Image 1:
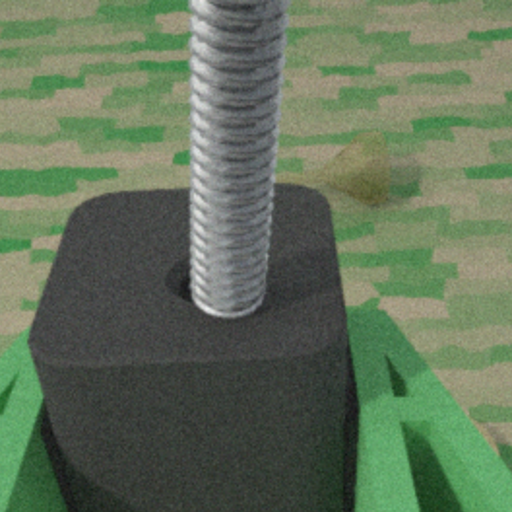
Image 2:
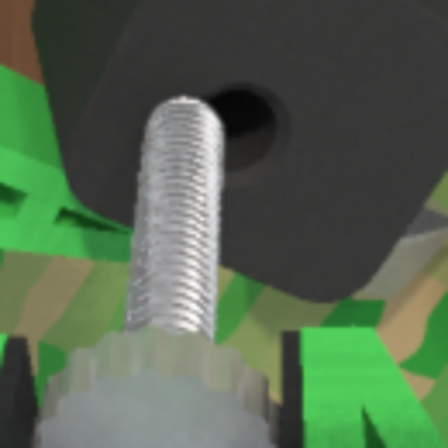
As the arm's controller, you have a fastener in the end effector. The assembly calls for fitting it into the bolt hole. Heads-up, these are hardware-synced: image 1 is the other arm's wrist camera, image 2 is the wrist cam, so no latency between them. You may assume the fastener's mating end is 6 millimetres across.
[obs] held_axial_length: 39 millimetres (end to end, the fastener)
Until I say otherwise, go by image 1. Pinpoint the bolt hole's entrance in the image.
x=216, y=276
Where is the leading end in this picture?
x=227, y=294
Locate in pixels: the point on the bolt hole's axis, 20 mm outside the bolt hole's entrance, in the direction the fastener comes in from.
x=189, y=13
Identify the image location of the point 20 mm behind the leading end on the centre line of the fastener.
x=238, y=42
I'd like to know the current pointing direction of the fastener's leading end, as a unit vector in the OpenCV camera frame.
[-0.08, 0.59, 0.80]
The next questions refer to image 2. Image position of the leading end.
x=184, y=132
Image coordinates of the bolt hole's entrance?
x=236, y=137
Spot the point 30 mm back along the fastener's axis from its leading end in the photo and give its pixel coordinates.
x=165, y=372
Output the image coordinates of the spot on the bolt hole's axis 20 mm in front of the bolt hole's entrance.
x=293, y=277
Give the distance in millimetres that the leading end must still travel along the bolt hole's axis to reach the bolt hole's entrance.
0.7 mm
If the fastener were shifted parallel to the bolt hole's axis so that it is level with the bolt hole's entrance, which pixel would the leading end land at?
x=183, y=128
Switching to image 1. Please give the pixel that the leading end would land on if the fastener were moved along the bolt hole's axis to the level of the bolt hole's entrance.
x=228, y=302
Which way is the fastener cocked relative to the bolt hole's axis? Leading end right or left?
Left
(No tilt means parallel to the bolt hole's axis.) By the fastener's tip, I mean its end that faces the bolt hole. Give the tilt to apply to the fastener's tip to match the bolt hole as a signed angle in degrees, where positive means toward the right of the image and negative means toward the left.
+6°
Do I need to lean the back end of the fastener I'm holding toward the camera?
No.
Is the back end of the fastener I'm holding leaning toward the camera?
Yes.
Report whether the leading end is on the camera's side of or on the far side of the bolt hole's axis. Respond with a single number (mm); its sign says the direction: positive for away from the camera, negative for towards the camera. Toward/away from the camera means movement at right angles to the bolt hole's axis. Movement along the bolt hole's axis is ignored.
-4.2
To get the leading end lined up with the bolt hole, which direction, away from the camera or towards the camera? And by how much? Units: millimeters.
Away, 4.2 mm
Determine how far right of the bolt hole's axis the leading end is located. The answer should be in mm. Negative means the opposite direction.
+0.8
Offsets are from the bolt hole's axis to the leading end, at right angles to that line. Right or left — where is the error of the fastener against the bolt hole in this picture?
Right
